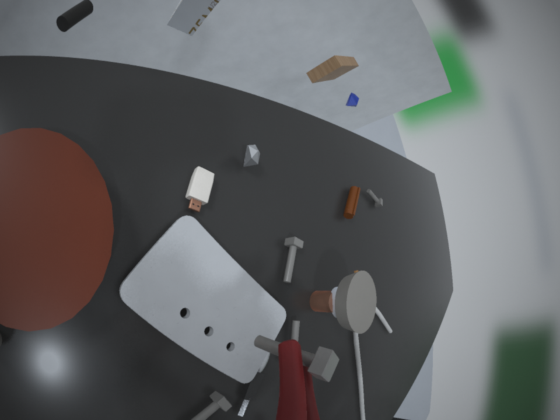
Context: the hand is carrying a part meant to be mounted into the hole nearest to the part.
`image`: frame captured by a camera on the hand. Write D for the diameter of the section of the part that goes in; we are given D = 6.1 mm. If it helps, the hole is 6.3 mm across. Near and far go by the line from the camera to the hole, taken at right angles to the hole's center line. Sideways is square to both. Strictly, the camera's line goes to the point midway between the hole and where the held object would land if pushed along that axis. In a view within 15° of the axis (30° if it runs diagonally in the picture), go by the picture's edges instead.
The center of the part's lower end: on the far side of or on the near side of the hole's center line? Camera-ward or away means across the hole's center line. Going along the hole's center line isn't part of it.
Far side

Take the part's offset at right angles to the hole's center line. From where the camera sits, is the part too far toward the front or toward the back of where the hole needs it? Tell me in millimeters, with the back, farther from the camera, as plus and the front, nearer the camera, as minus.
+1.8 mm

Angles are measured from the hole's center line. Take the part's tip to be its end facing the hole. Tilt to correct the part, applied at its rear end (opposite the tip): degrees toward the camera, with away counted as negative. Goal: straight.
14°

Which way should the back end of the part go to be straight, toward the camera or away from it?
Toward the camera, by 14°.

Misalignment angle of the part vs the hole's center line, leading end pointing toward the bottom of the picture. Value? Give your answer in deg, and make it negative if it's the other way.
-5

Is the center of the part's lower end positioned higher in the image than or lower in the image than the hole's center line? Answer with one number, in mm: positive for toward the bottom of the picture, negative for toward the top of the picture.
-4.2

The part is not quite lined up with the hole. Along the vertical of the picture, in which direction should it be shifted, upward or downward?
Downward
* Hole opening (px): (208, 331)
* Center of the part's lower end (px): (258, 341)
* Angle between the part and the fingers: 56°
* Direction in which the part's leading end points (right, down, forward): [-0.81, -0.01, 0.59]
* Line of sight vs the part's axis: 54°
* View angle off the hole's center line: 30°
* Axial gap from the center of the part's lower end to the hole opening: 43.2 mm
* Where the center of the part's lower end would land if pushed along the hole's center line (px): (213, 326)
